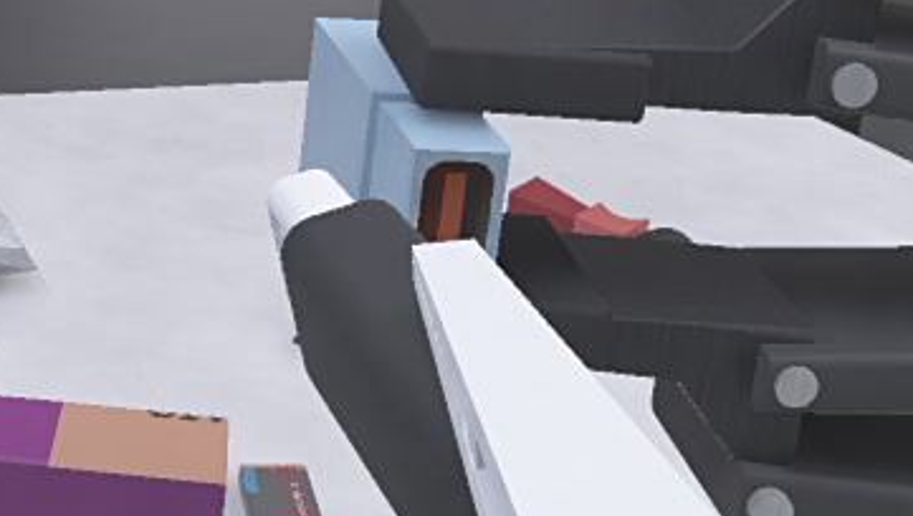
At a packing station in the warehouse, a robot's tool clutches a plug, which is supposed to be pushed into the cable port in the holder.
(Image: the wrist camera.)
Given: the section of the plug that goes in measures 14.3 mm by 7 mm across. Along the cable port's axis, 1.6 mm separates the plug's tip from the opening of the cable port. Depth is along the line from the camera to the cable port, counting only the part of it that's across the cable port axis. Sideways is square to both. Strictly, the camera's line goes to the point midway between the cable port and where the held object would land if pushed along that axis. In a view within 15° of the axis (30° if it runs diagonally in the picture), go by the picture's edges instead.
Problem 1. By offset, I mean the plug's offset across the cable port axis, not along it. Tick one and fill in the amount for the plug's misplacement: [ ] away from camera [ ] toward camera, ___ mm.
Toward camera, 7.9 mm
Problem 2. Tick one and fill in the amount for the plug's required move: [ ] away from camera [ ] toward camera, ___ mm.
Away from camera, 7.9 mm
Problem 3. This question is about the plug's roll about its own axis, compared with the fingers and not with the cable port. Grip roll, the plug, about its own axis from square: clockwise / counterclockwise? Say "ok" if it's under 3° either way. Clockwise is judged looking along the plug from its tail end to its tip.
counterclockwise
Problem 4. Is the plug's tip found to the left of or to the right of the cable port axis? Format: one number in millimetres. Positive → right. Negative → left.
-12.5
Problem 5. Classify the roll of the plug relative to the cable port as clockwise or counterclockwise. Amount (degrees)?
counterclockwise, 17.5°
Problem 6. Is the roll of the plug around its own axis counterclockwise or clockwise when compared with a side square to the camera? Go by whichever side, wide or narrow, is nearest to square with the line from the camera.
clockwise
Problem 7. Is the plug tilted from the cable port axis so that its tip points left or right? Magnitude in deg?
left, 5.8°
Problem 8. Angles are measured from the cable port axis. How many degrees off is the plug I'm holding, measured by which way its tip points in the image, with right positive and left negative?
-5.8°
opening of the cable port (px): (452, 229)
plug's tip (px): (309, 239)
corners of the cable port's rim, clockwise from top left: (425, 159), (497, 162), (478, 298), (407, 296)
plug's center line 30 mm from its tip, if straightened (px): (388, 401)
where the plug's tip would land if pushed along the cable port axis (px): (306, 232)
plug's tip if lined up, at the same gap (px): (456, 236)
